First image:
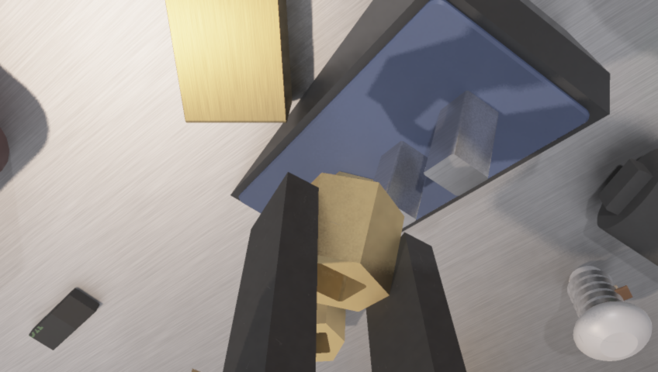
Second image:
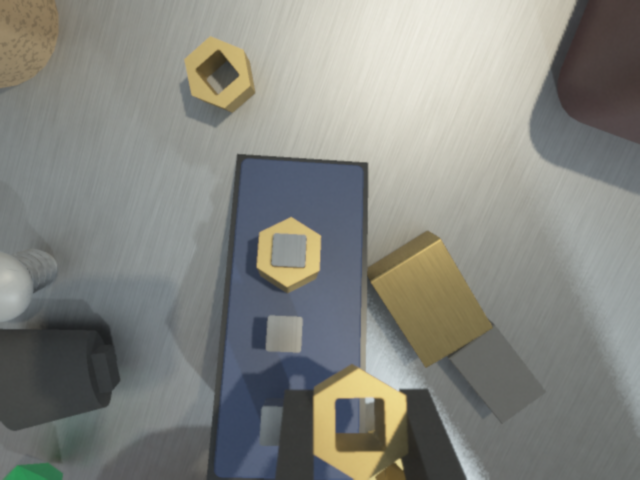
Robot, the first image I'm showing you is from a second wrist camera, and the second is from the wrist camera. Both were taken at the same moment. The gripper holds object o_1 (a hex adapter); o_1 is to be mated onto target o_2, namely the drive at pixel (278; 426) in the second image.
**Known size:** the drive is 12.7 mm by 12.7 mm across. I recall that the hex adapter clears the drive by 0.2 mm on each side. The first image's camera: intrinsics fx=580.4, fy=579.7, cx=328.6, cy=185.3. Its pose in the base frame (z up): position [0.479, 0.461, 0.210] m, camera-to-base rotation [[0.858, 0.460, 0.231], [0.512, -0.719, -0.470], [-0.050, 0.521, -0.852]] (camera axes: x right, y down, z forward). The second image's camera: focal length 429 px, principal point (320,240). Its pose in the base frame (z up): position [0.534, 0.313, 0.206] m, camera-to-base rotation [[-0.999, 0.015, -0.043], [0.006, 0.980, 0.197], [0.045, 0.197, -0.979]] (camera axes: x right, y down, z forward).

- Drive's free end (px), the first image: (455,175)
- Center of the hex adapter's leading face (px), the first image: (350,205)
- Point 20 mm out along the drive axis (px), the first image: (442,235)
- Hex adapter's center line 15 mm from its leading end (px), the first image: (336,256)
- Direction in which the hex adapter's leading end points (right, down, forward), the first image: [0.23, -0.78, 0.58]
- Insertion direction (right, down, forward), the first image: [0.29, -0.76, 0.58]
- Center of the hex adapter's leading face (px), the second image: (352,410)
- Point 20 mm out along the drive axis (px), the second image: (277,438)
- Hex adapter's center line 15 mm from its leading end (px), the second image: (357,419)
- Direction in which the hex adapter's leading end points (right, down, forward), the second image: [-0.01, 0.22, 0.98]
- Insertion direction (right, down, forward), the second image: [-0.07, 0.24, 0.97]
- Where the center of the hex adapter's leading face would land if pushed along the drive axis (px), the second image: (344,401)
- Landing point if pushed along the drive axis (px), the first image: (370,146)

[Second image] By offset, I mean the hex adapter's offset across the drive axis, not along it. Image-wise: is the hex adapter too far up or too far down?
Too far up

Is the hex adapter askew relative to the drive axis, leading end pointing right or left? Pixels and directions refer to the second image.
Right

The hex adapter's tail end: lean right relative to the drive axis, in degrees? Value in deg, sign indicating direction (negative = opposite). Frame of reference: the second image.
-3

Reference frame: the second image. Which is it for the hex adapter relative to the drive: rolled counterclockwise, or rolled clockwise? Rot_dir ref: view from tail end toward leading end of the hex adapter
Counterclockwise

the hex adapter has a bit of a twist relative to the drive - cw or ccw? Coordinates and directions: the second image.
ccw

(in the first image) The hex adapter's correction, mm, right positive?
24 mm

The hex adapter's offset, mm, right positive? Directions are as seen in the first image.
-24 mm
